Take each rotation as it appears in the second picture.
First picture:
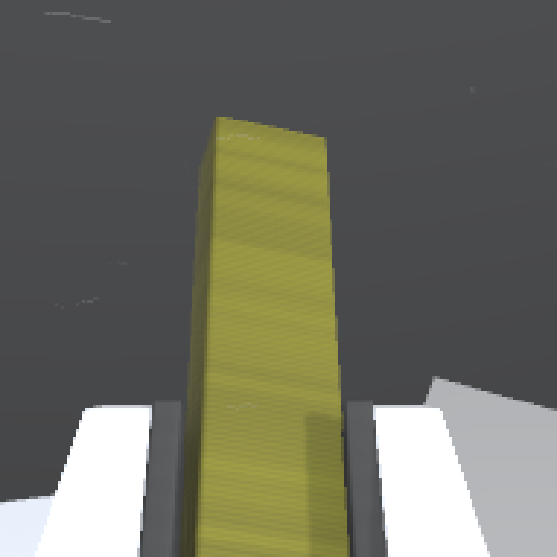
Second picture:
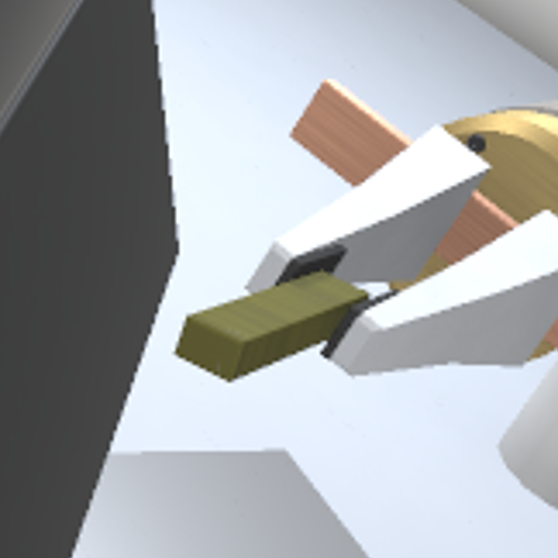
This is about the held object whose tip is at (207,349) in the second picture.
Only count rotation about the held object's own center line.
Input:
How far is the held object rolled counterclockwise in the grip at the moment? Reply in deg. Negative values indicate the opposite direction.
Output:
14.8
